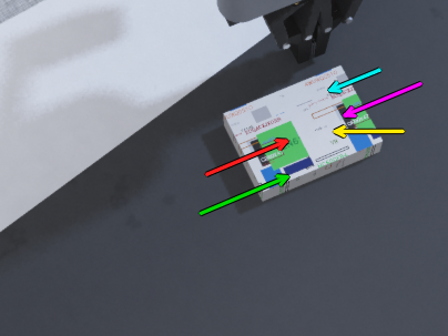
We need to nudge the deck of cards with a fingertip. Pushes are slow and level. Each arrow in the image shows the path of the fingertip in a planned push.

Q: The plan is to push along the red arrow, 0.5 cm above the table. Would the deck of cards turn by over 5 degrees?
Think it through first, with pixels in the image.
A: The push goes from (206, 174) to (286, 141).
In the image, it goes mostly right.
The center of mass is at (301, 132).
The push's line passes through the center of mass.
Pushing right, through the center of mass, slides it with almost no turn.
Answer: No.
